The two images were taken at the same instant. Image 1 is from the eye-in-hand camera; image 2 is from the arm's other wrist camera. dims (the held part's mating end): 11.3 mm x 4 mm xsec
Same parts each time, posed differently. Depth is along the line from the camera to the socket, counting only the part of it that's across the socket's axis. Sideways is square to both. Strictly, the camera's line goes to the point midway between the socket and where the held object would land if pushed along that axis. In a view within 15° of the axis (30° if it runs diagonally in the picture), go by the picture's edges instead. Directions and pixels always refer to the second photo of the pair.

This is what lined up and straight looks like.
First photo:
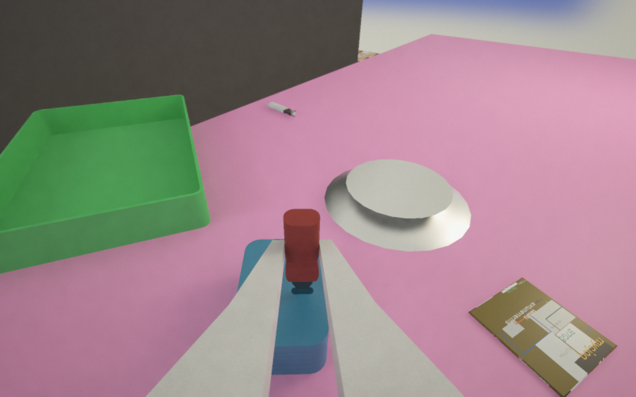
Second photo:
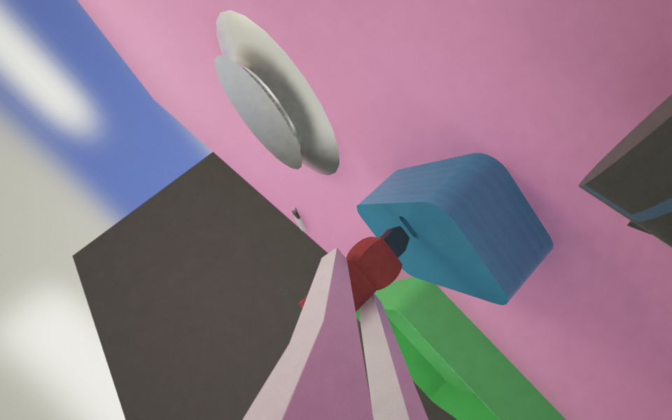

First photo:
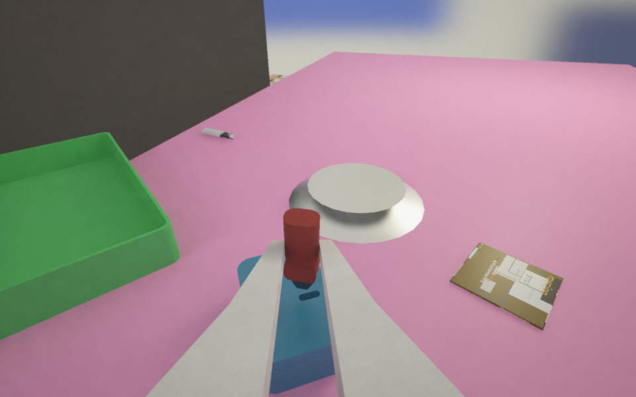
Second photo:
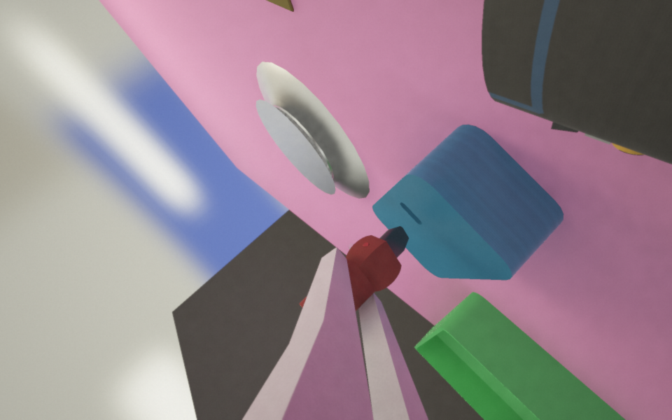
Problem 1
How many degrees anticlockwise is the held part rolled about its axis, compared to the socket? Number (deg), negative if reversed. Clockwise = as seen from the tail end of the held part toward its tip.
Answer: -29
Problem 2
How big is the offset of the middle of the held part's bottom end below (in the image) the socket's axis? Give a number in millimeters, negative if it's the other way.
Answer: +3.4
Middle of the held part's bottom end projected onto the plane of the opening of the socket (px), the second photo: [416, 220]

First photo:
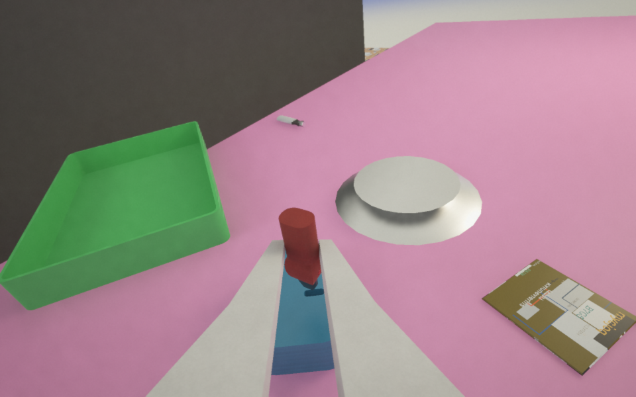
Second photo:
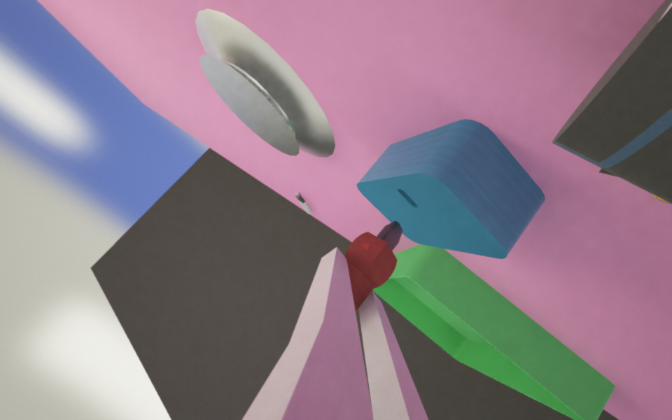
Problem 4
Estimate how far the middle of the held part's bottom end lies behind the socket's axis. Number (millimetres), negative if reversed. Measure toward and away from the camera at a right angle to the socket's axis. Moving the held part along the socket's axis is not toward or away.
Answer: -5.8
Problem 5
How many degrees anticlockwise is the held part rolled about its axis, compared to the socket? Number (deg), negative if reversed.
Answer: -32
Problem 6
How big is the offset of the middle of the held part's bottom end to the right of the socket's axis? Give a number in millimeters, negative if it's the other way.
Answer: +3.8
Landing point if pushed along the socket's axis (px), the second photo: [419, 200]
